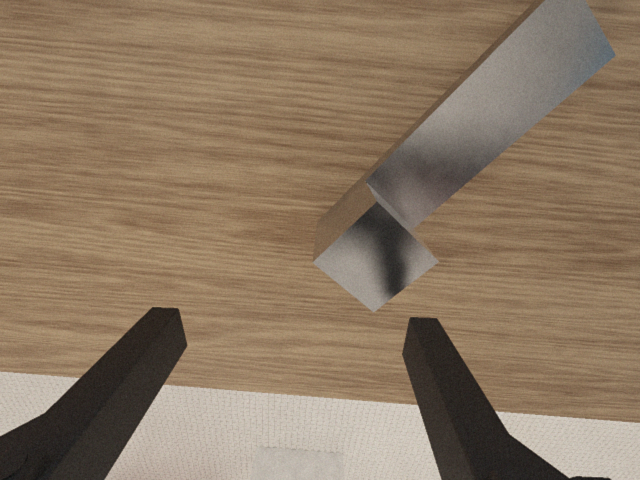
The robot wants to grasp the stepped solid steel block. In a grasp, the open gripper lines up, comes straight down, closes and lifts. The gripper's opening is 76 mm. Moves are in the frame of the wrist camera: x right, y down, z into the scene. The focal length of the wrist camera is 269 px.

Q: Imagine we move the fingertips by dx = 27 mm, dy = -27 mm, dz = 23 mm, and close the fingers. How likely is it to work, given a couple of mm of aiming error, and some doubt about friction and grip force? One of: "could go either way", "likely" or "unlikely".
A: likely
